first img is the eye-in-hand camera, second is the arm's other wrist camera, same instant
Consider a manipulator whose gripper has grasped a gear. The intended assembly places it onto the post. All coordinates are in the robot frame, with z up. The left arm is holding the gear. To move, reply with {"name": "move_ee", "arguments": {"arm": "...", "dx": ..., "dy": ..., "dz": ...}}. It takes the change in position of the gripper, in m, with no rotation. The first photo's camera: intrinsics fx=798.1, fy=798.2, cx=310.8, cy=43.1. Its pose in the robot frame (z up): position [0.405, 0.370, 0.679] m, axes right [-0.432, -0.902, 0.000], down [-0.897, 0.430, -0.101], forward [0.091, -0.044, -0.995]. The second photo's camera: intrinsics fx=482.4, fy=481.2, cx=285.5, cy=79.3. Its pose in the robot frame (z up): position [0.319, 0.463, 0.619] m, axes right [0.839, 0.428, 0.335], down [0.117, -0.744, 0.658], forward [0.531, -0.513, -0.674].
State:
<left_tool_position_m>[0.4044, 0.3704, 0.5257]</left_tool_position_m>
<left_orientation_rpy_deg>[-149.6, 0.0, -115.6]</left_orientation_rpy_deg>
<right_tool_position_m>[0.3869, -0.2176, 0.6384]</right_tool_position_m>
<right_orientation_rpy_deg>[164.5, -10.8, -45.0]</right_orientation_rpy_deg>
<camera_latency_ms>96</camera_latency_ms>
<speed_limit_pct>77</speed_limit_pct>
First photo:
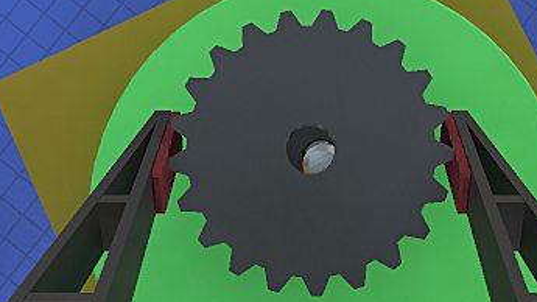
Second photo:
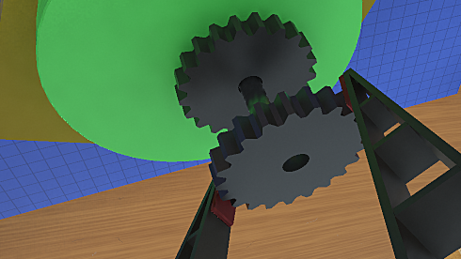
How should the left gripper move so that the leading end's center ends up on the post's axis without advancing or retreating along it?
{"name": "move_ee", "arguments": {"arm": "left", "dx": -0.0035, "dy": -0.0009, "dz": 0.0000}}
